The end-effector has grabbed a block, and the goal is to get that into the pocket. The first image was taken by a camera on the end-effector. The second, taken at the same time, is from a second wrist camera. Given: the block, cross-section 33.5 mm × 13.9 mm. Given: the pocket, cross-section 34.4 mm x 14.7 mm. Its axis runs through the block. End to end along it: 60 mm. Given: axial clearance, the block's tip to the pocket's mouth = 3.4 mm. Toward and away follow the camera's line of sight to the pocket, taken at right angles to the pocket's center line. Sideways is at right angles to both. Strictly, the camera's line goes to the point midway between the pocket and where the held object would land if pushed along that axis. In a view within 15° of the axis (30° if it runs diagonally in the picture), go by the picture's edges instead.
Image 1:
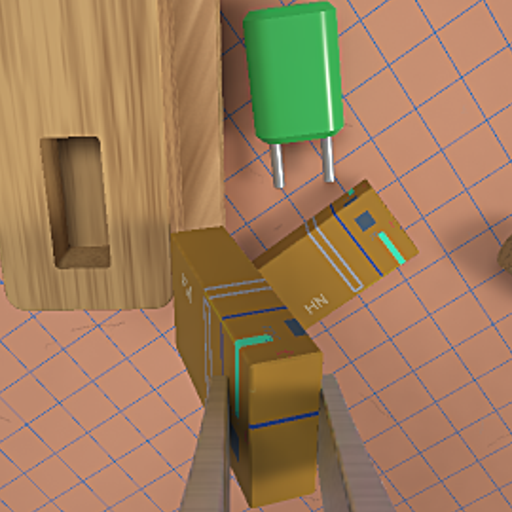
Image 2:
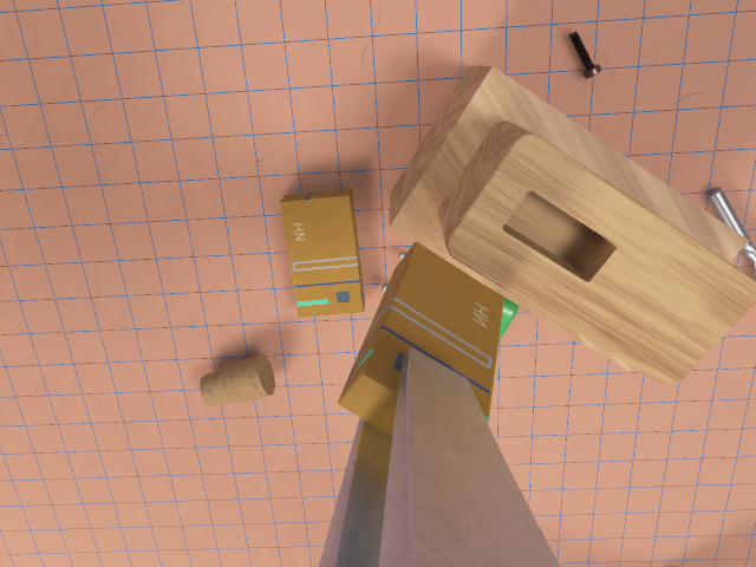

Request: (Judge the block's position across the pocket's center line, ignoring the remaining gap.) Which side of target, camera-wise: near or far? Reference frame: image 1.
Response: Far.
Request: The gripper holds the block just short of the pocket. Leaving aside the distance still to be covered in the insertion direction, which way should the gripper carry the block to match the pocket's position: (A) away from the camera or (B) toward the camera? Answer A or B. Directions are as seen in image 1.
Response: B
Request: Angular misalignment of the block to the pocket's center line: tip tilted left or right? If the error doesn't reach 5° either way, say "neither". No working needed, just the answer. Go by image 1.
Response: left
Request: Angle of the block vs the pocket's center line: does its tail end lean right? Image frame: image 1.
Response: yes
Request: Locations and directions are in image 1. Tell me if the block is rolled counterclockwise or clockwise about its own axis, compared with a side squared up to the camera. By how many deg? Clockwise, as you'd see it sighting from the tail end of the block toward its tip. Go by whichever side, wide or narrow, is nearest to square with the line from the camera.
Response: 25° clockwise
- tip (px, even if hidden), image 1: (199, 288)
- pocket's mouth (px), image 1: (76, 205)
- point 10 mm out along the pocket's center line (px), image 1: (67, 217)
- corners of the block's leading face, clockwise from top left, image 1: (171, 233), (222, 226), (224, 337), (177, 346)
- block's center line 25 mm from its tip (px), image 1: (228, 337)
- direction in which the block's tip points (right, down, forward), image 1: [-0.30, -0.42, 0.86]
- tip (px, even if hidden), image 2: (448, 283)
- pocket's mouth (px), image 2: (559, 237)
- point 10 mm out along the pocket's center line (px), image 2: (569, 247)
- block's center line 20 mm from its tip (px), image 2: (438, 321)
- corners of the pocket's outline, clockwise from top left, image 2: (529, 189), (618, 246), (588, 283), (501, 229)
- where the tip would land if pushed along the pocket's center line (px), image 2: (447, 279)
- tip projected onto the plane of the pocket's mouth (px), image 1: (199, 283)
